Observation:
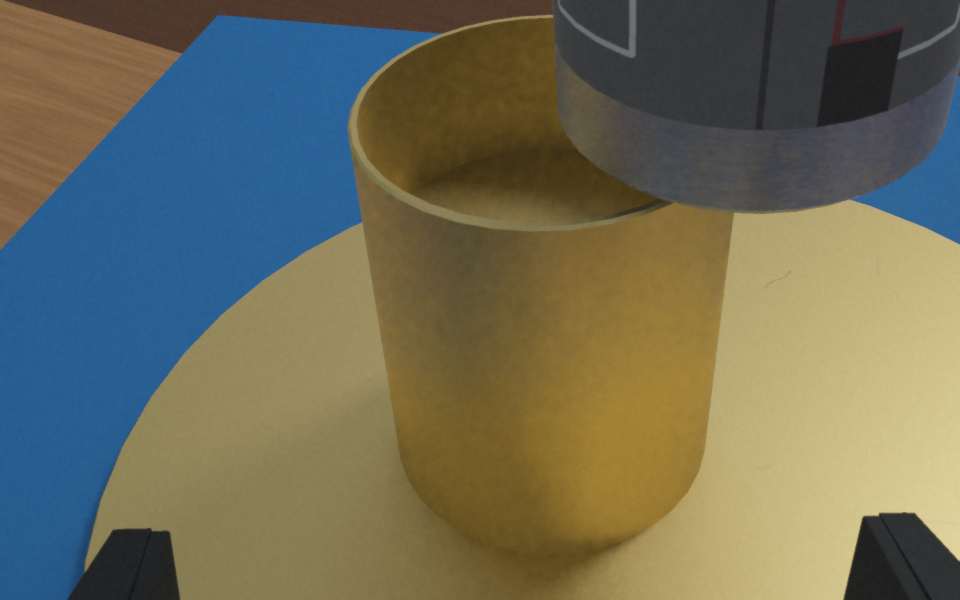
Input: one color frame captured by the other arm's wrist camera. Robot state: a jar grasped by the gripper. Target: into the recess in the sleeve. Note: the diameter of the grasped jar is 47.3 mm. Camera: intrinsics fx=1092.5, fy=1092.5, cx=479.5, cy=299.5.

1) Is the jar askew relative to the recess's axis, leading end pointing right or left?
right

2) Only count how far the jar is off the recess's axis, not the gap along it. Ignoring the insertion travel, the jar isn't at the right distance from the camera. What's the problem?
It's too close to the camera.

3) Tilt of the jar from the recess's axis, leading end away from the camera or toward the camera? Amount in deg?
away, 0.8°

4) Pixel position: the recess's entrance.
(543, 106)

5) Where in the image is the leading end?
(744, 108)

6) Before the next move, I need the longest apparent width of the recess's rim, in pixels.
379 px

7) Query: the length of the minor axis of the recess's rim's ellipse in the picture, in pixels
203 px

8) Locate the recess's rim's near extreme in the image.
(524, 221)

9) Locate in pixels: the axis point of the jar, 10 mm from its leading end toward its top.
(751, 37)

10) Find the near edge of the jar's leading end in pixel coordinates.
(753, 213)

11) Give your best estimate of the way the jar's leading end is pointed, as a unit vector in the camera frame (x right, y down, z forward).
[0.09, 0.74, 0.67]

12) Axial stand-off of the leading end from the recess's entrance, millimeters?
3 mm

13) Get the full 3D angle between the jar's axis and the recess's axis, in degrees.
1.8°
